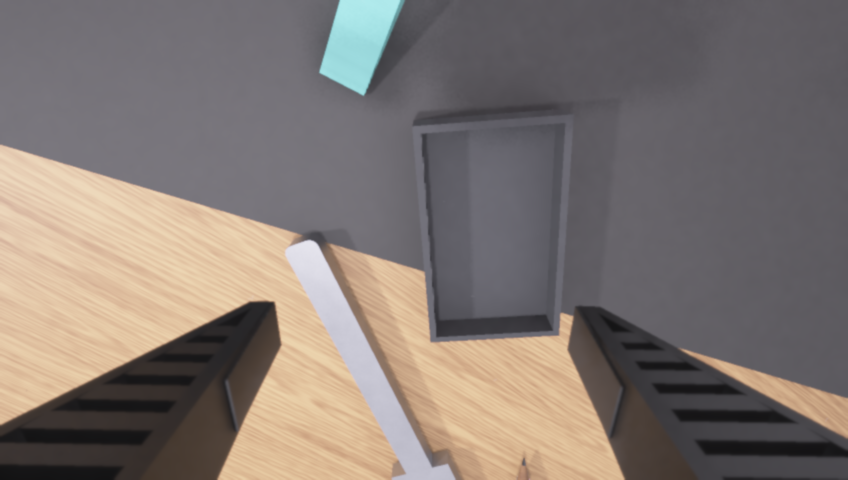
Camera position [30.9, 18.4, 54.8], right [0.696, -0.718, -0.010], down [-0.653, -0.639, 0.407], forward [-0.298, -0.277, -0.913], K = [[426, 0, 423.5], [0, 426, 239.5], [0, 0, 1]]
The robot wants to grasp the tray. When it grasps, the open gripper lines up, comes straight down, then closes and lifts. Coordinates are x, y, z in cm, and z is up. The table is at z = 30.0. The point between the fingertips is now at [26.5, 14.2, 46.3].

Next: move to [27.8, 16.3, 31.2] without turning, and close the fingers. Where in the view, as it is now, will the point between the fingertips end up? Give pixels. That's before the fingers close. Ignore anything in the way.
[417, 123]

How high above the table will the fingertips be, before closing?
1.2 cm

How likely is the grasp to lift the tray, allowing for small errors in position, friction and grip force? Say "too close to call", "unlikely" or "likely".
unlikely

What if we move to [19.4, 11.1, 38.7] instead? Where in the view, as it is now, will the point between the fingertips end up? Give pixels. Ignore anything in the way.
[369, 357]

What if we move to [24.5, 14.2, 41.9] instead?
[387, 283]
